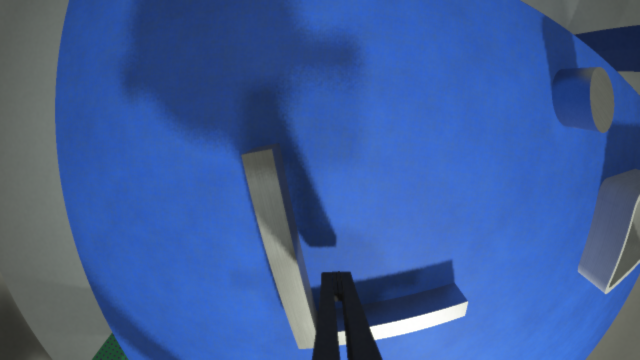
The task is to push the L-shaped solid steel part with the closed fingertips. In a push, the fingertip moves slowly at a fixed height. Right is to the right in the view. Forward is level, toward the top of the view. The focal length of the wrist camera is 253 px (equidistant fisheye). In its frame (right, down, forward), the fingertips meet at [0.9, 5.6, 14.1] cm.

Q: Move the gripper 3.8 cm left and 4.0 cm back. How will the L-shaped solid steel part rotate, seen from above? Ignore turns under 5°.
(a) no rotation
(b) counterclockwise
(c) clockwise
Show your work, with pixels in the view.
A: The push goes from [335, 275] to [277, 319].
In the view, it goes mostly left.
The center of mass is at [339, 291].
The push's line passes above the center of mass.
Pushing left, above the center of mass, turns it counterclockwise.
Answer: b
